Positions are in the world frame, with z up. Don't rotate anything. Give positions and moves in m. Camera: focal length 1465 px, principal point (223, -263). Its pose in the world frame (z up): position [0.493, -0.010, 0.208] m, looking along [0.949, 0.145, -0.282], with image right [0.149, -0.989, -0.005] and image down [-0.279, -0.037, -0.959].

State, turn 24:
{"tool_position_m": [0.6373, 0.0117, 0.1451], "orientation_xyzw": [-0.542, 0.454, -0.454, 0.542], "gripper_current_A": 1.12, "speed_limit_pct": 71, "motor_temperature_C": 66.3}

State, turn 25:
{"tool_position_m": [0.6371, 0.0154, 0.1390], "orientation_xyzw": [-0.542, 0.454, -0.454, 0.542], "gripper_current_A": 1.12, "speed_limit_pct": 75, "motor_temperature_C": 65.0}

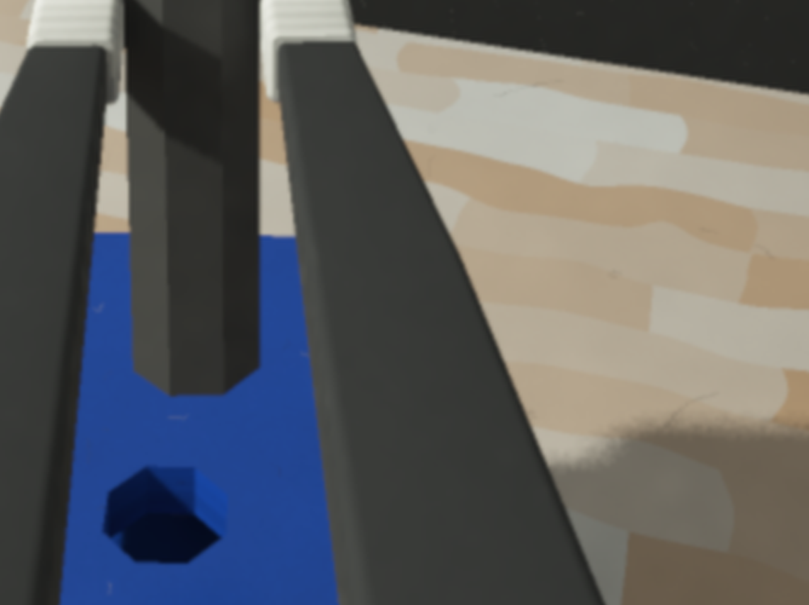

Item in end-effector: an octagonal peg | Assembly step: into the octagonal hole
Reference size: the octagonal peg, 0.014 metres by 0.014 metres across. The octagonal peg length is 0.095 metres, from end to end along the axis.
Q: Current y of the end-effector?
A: 0.0154 m

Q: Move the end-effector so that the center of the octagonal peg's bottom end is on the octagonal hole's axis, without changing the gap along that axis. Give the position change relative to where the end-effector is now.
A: [-0.0005, 0.0037, 0.0000]

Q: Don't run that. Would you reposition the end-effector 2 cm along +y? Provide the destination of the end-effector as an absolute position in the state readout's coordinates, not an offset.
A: [0.6371, 0.0354, 0.1390]

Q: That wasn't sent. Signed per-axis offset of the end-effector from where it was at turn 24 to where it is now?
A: [-0.0002, 0.0037, -0.0061]
